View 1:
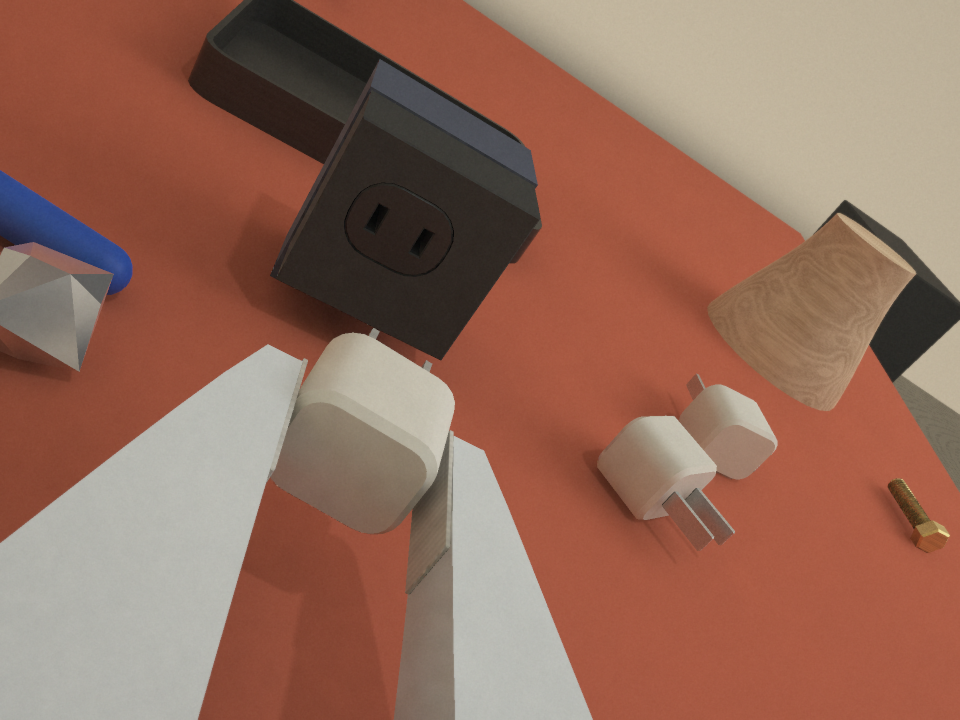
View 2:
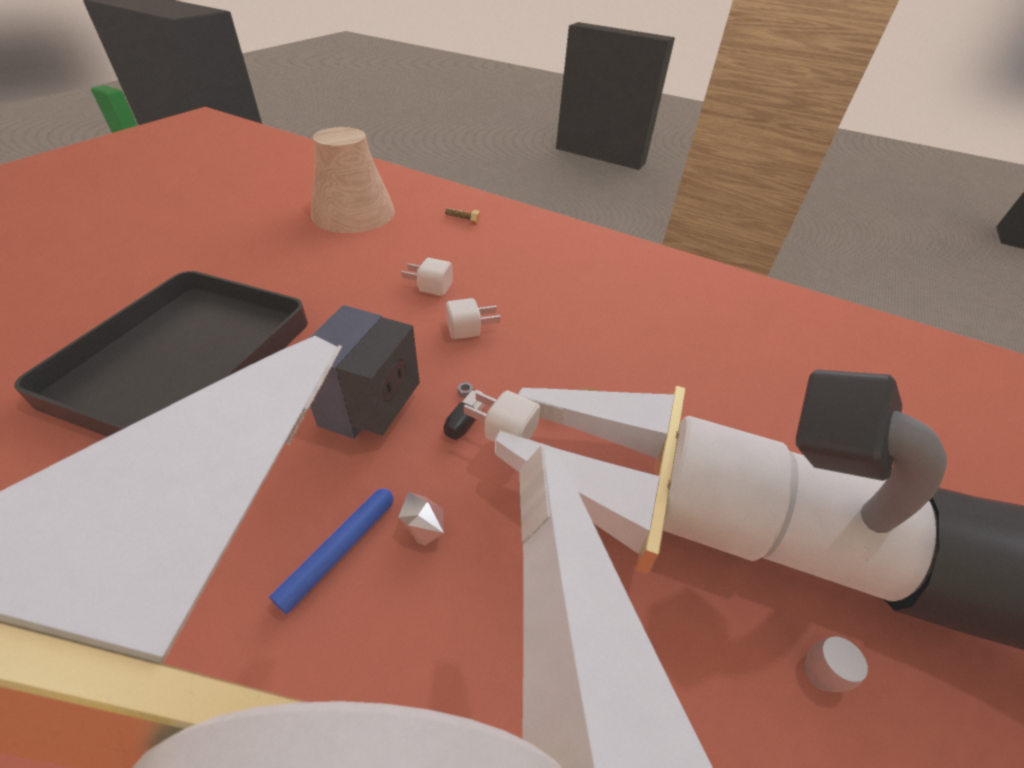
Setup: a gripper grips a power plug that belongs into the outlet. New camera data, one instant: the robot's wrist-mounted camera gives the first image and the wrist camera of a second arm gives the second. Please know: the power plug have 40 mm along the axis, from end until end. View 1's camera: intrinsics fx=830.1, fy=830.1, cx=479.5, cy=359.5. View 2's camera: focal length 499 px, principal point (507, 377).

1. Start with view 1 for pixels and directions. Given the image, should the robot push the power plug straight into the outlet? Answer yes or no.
No. Tilt the power plug's tail end 8 deg right and 3 deg away from the camera, pivoting on its tip. Shift the power plug 0.30 cm left and 0.63 cm toward the camera. Then guide it straight in.
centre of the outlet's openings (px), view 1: (399, 231)
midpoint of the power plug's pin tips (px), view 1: (395, 355)
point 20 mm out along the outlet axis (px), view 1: (393, 268)
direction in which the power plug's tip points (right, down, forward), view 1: [0.12, -0.48, 0.87]
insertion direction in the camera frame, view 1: [-0.02, -0.55, 0.83]
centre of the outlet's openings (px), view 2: (394, 380)
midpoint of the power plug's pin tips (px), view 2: (470, 402)
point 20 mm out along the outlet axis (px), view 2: (424, 389)
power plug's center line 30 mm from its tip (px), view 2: (514, 422)
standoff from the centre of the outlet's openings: 4.67 cm
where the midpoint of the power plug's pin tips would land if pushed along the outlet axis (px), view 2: (399, 380)
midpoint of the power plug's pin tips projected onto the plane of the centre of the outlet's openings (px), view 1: (408, 255)
